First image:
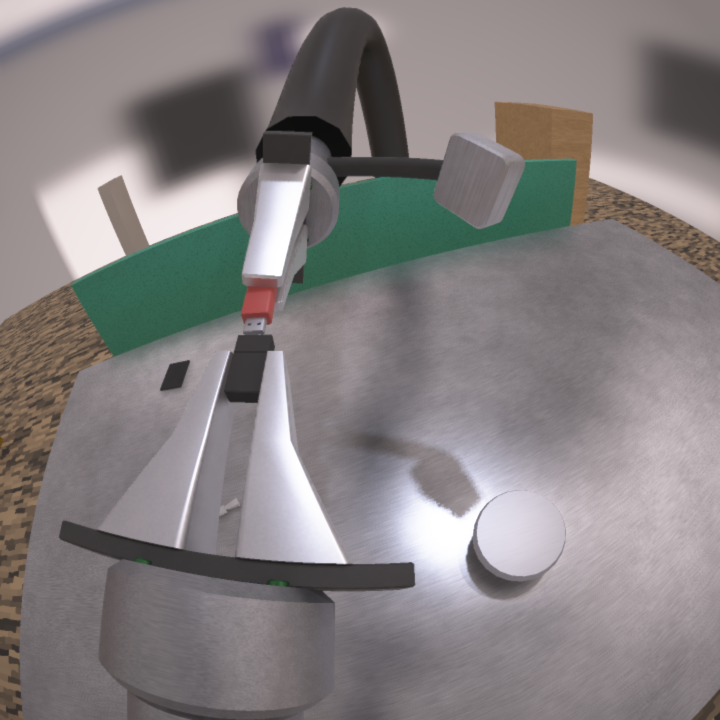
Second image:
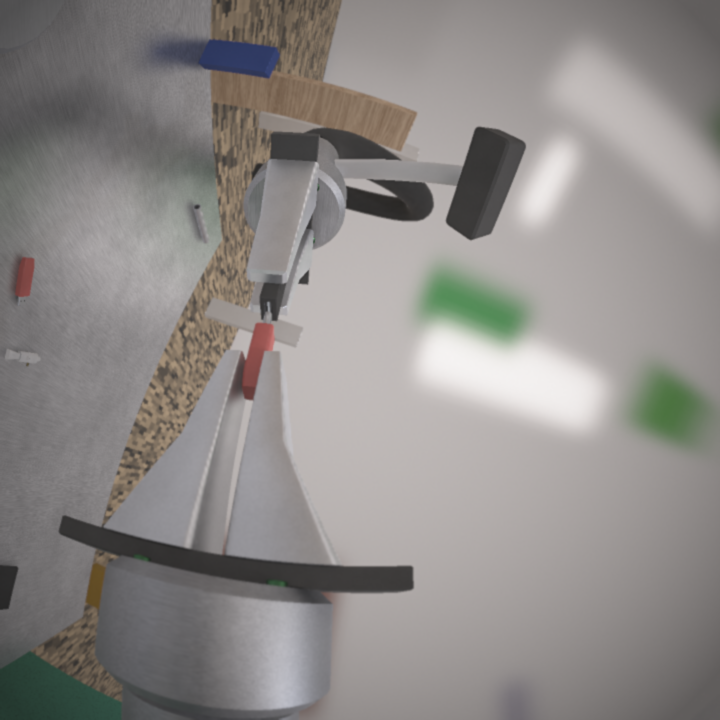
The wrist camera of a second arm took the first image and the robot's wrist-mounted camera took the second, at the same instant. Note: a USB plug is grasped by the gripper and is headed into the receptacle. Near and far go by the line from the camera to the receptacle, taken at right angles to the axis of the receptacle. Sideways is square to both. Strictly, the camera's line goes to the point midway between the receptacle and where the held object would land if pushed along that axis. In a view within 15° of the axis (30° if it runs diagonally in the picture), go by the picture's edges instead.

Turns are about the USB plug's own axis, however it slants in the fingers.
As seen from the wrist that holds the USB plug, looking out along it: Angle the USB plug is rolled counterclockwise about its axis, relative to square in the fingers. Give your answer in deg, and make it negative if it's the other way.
-7.7
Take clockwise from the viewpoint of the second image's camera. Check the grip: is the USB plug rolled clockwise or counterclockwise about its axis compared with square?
clockwise
